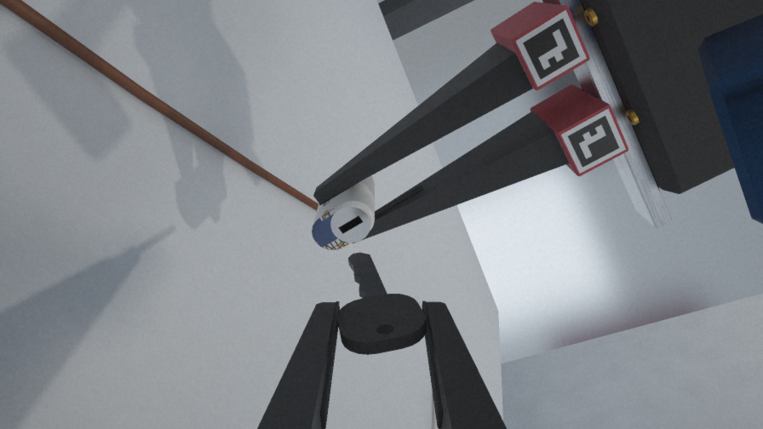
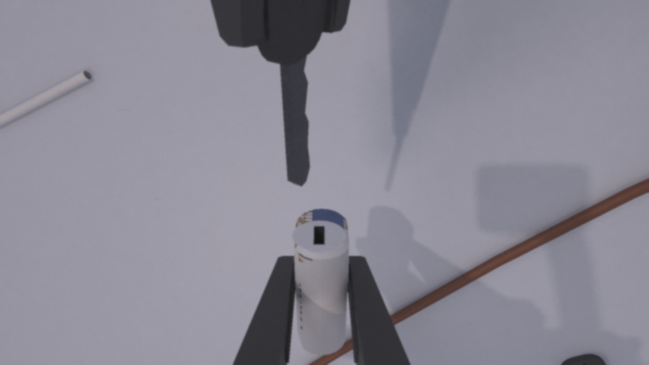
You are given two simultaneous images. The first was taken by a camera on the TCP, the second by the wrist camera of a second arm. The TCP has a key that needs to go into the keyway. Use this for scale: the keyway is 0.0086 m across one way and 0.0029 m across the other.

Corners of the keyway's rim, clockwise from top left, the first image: (338, 227), (358, 215), (363, 221), (342, 233)
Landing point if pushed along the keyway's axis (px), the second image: (301, 235)
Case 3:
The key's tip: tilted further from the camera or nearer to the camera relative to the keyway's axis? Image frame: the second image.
Further
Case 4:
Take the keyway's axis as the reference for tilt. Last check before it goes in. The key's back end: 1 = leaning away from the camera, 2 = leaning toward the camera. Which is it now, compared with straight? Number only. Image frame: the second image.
2
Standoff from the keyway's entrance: 15.1 mm
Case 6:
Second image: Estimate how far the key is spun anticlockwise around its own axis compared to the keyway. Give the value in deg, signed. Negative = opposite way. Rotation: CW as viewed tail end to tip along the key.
-27
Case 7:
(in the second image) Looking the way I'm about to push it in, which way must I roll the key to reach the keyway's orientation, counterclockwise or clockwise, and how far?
Counterclockwise, 27°.
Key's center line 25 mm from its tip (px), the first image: (369, 291)
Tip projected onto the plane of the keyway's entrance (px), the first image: (358, 234)
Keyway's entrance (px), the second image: (319, 235)
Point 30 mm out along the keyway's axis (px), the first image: (345, 270)
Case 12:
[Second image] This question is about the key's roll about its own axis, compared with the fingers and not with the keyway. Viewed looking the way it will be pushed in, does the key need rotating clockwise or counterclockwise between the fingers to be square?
clockwise
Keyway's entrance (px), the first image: (350, 224)
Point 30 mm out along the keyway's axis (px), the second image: (318, 122)
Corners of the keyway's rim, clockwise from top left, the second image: (313, 226), (324, 226), (324, 244), (313, 244)
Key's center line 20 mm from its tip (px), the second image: (297, 107)
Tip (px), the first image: (356, 256)
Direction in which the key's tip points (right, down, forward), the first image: [-0.18, -0.31, 0.93]
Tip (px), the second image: (300, 182)
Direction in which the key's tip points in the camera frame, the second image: [0.00, 0.77, 0.64]
